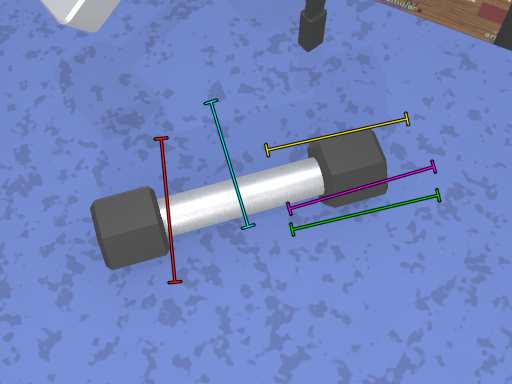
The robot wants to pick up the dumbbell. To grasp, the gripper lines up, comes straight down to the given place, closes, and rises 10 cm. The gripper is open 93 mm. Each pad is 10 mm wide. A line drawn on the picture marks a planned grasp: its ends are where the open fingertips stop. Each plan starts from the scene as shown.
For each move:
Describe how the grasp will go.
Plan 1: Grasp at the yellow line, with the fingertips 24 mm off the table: It slips out of the fingers as they lift.
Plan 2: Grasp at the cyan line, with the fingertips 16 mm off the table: It's held firmly, and lifts cleanly.
